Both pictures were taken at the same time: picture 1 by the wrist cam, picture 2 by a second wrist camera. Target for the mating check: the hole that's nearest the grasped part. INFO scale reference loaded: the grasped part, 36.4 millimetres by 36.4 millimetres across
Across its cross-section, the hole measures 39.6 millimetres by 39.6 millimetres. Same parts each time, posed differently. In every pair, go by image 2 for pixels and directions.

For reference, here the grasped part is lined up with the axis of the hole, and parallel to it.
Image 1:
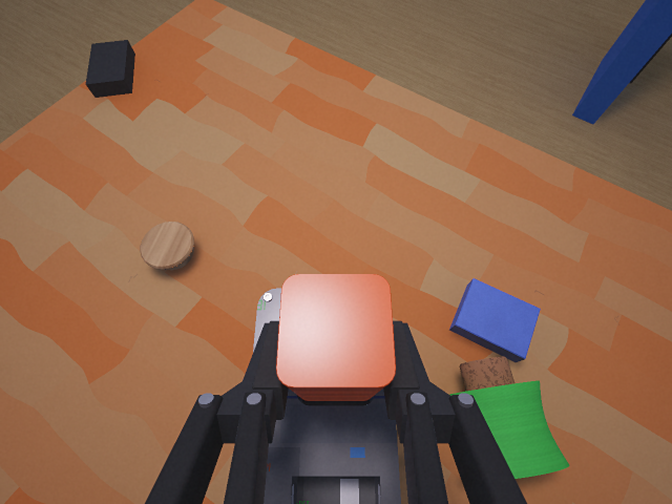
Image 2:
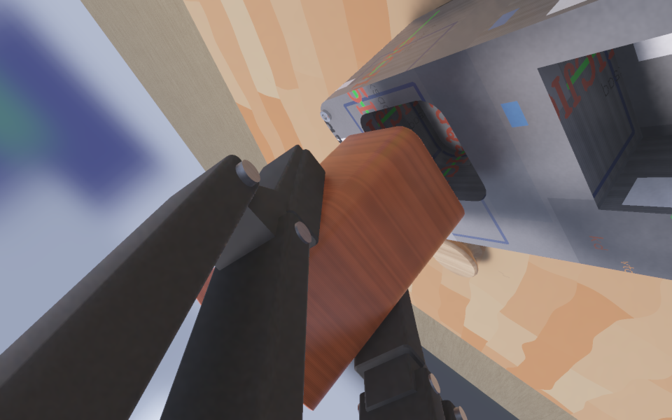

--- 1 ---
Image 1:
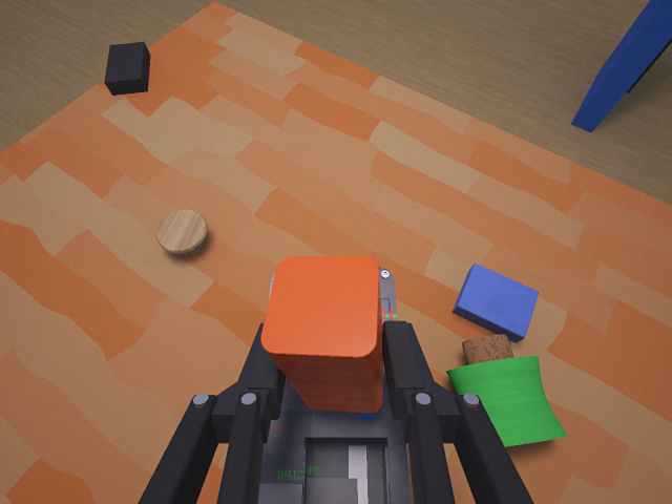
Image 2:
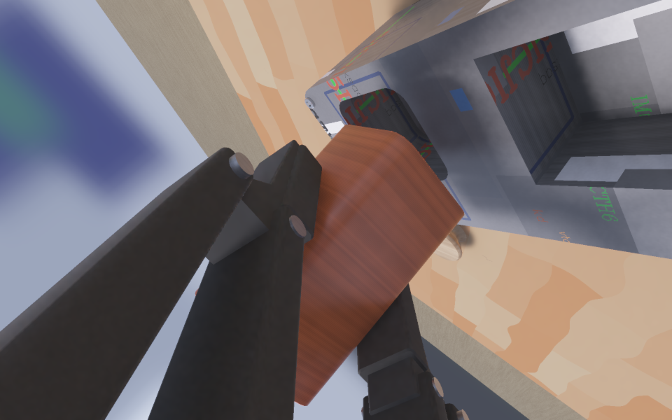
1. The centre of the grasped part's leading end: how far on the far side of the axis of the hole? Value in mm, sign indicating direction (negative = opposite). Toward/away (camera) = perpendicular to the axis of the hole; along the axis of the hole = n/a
-18.9
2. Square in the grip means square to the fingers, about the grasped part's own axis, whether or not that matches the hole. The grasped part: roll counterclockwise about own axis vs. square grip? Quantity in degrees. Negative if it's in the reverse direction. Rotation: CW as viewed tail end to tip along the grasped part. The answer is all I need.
-5
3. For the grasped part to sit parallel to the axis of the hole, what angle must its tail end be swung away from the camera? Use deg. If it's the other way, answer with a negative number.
-12

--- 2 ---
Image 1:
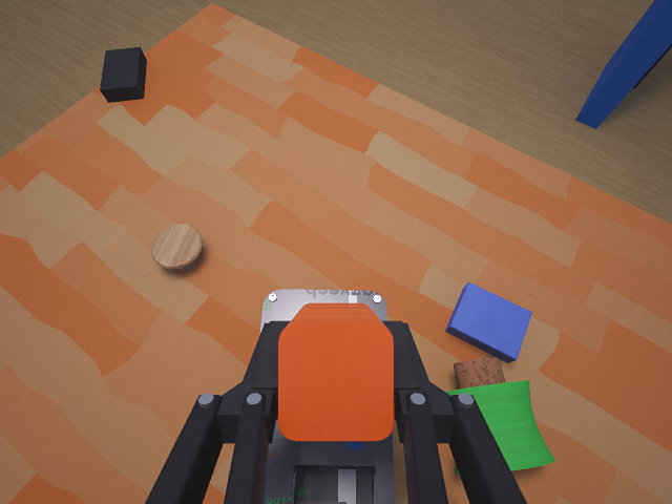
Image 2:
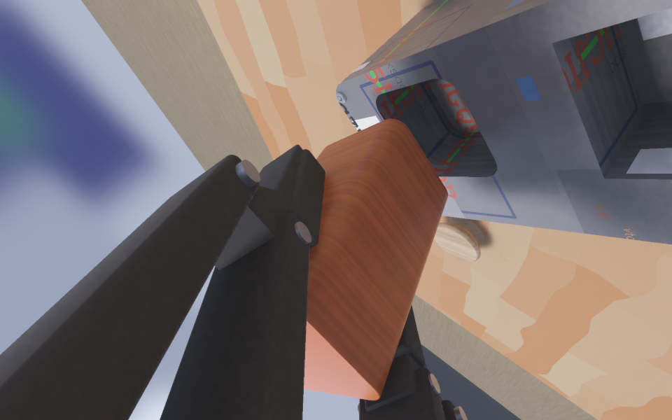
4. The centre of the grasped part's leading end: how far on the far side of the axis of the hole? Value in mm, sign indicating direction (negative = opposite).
6.8
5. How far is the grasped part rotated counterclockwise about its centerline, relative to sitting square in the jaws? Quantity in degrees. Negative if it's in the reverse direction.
0
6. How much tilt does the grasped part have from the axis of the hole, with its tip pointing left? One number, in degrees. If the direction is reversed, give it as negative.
10
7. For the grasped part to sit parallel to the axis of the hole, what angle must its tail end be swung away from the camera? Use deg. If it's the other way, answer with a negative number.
21

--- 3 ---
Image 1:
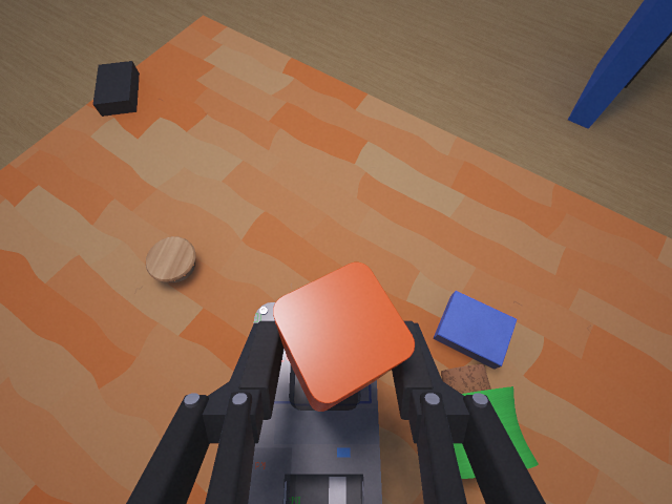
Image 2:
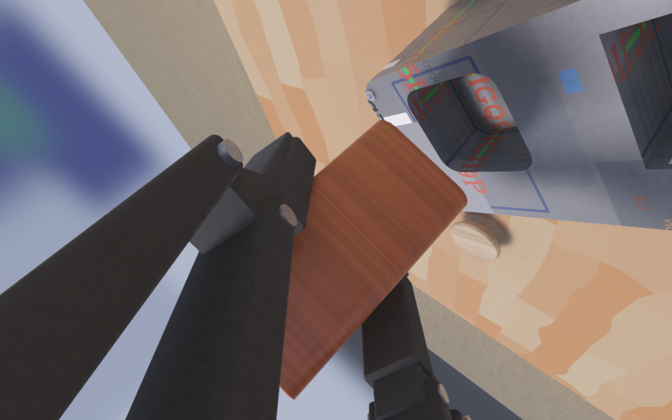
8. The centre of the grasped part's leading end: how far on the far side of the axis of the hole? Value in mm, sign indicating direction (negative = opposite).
-0.9
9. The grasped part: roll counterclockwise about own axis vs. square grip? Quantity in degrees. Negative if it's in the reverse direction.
29
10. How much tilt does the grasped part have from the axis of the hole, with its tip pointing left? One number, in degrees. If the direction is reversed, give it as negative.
-3
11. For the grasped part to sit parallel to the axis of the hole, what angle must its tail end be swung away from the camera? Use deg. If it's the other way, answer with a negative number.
2

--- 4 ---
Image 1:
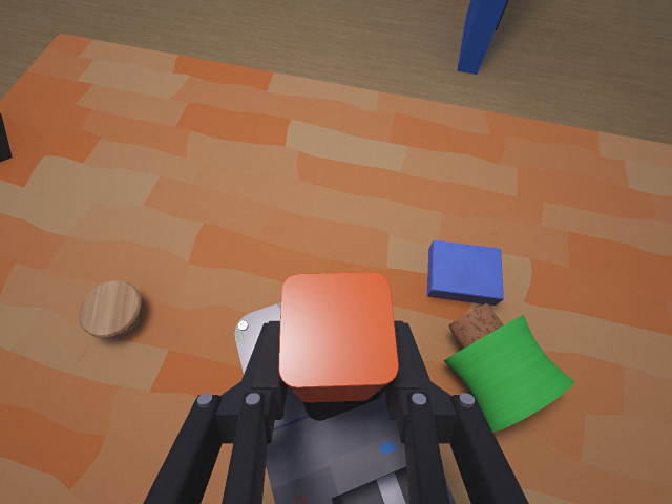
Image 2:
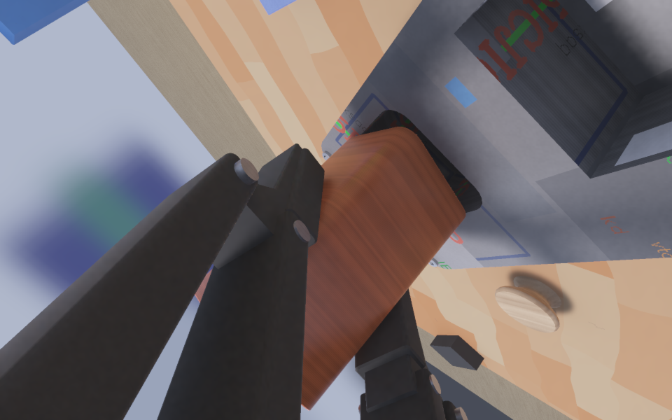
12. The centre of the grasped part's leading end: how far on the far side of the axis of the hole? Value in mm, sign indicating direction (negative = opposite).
3.0
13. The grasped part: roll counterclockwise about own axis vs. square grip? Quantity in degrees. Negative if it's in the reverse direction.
2
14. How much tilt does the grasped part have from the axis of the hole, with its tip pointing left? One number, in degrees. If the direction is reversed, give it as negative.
-1
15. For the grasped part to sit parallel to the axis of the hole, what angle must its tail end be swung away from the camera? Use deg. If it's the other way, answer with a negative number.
0

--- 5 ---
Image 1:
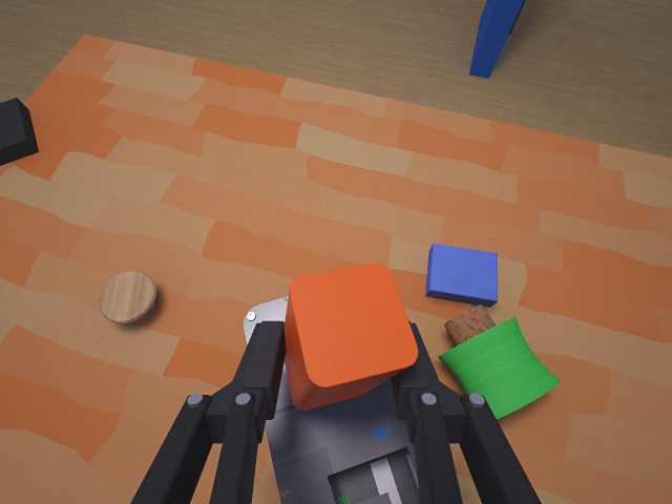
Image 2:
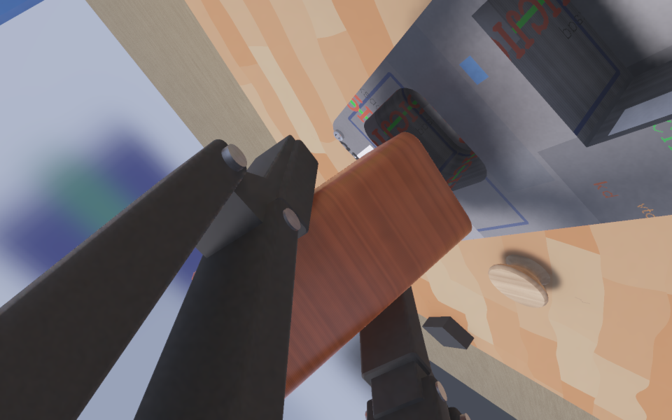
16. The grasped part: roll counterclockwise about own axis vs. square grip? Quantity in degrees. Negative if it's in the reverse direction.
15
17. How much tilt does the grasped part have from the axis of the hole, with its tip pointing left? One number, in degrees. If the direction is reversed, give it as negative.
-10
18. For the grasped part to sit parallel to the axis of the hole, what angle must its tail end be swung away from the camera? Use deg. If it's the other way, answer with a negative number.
2
